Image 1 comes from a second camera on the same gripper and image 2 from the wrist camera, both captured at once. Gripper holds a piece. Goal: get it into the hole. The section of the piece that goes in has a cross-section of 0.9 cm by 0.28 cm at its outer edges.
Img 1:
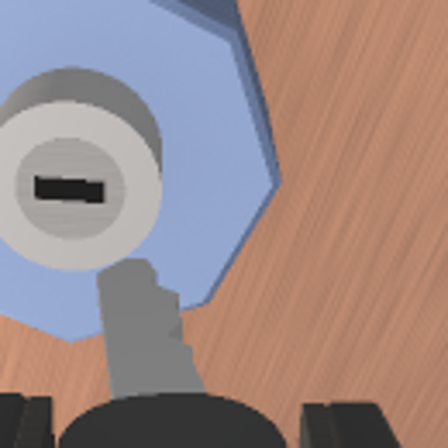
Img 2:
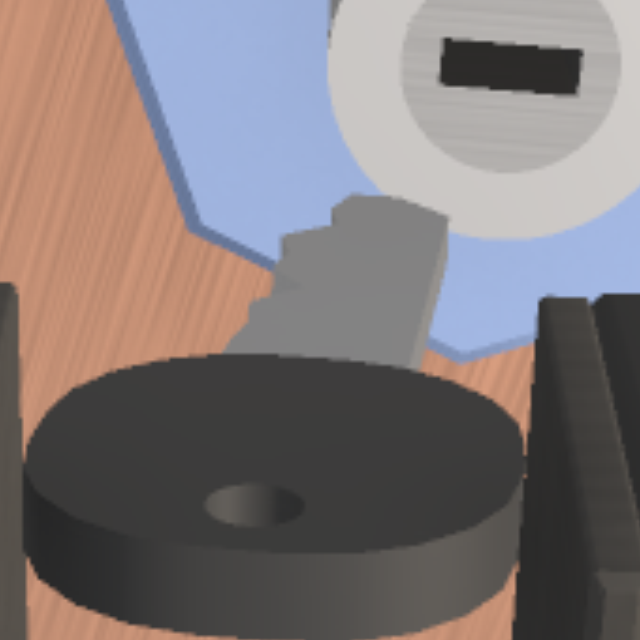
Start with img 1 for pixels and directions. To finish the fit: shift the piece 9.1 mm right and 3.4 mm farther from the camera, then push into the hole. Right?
No. That move goes the wrong way. Swing the piece's rear end 7 degrees left, pivoting on its leading end. Roll it 3 degrees clockwise, as seen from its rear end. Move the piece 9.1 mm left and 3.4 mm farther from the camera. Then guide it straight in.
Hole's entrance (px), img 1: (70, 190)
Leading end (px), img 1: (134, 269)
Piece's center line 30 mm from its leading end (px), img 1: (164, 424)
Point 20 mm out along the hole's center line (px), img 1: (57, 258)
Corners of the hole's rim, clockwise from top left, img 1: (35, 176), (105, 181), (104, 203), (34, 198)
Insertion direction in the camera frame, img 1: [-0.02, -0.56, 0.83]
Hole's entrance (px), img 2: (510, 67)
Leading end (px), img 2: (374, 218)
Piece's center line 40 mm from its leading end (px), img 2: (269, 505)
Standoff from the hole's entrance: 26.4 mm
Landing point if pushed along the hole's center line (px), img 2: (369, 94)
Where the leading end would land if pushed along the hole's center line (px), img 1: (140, 176)
